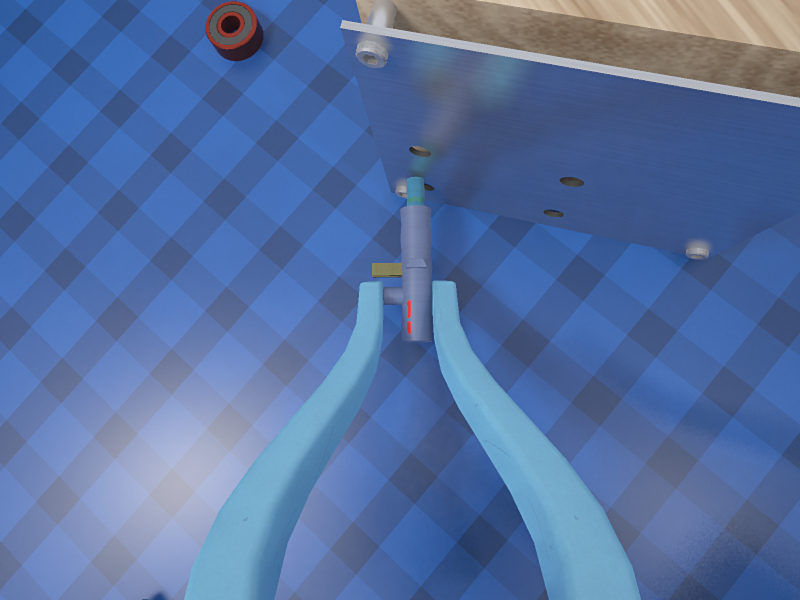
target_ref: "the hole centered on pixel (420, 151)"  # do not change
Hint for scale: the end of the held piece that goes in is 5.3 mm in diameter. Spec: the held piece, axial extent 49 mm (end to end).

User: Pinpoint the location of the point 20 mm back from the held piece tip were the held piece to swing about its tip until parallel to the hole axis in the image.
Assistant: [399, 242]

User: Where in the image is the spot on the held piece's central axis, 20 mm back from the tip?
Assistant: [416, 244]

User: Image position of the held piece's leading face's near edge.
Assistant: [416, 176]

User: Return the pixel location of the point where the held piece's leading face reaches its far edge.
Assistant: [414, 182]

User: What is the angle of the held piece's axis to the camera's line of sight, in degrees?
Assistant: 69

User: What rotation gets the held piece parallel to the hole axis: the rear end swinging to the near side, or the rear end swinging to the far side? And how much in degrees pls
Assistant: 1° to the far side

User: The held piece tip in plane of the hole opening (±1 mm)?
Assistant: Yes

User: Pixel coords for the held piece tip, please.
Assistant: [415, 179]

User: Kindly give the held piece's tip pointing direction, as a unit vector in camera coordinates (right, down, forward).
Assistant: [-0.01, -0.99, 0.15]

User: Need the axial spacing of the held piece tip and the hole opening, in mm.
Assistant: 0.8

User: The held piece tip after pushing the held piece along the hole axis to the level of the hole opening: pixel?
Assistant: [415, 177]

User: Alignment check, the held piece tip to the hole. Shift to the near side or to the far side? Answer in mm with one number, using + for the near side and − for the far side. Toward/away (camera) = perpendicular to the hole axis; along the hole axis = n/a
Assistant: 19.4

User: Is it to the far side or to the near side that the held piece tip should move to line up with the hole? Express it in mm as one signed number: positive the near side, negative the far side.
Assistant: 19.4

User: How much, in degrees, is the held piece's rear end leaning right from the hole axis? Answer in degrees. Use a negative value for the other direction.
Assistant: 15

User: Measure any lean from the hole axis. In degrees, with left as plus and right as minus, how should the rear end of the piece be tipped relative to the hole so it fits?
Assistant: +15°
